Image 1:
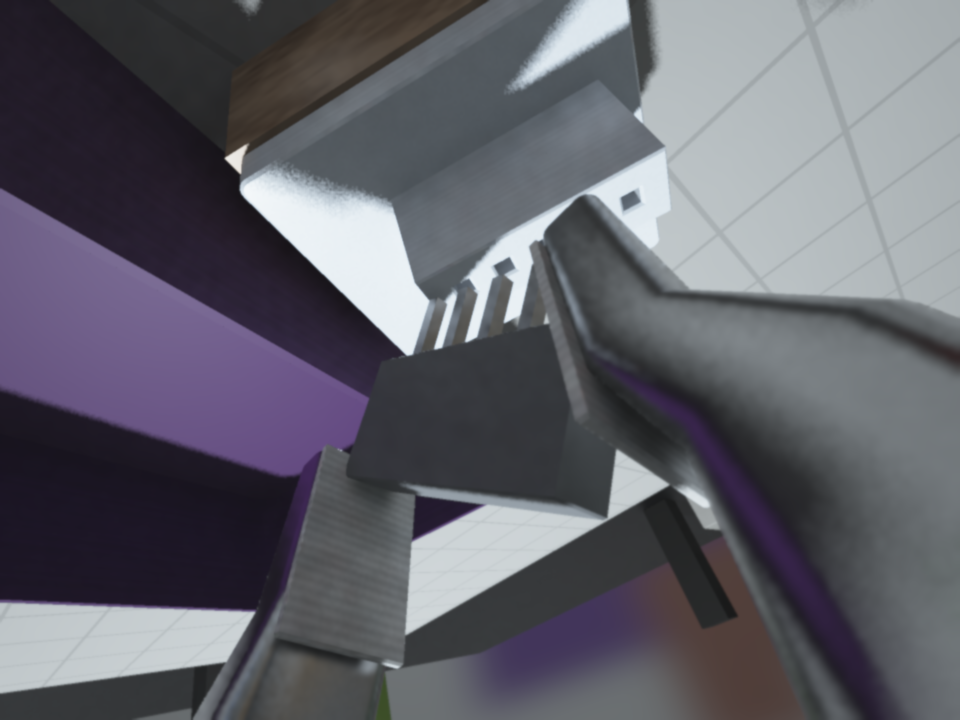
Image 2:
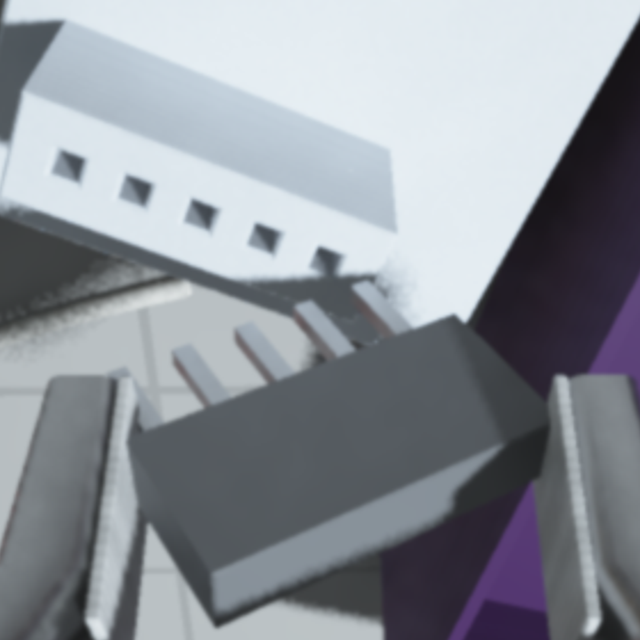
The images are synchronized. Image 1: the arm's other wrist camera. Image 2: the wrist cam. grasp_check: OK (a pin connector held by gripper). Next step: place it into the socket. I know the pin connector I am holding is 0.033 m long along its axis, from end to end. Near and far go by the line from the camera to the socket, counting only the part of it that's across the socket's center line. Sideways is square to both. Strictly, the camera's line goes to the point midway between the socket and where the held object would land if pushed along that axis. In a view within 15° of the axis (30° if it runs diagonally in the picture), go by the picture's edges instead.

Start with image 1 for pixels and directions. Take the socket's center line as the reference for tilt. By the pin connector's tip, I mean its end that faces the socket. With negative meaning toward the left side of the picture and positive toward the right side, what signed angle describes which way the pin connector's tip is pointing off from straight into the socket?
+33°
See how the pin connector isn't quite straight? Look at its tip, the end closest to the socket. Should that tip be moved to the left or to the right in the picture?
Left
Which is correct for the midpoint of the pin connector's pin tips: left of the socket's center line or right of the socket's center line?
Left
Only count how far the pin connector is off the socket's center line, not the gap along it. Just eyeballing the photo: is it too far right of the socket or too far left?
It's too far left.
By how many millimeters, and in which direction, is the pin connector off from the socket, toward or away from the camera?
7.5 mm toward the camera
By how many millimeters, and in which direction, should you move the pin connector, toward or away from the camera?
7.5 mm away from the camera
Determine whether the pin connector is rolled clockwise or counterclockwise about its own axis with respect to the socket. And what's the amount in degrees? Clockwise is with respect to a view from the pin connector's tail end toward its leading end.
Counterclockwise, 23°
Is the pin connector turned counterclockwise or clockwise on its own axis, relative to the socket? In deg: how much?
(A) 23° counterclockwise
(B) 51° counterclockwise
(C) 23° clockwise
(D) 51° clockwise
A
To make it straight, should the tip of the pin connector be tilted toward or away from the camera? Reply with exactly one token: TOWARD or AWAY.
AWAY
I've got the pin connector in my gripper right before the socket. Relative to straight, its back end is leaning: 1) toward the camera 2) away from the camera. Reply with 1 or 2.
2
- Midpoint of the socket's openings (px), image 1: (546,246)
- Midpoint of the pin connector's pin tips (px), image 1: (503,280)
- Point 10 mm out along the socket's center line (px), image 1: (568,285)
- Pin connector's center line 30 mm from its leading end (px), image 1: (454,473)
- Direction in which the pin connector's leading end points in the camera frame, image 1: [0.23, -0.90, 0.37]
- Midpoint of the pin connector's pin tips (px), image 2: (243,332)
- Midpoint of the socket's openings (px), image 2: (199,216)
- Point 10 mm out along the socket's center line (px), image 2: (190,257)
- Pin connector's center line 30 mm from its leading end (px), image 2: (382,503)
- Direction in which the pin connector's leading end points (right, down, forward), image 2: [-0.52, -0.65, 0.56]
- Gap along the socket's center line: 0.93 cm
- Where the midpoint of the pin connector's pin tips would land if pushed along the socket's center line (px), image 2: (248,291)
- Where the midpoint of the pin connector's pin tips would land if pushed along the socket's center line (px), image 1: (486,242)
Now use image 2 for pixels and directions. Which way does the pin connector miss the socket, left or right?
right
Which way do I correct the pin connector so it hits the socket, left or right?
left
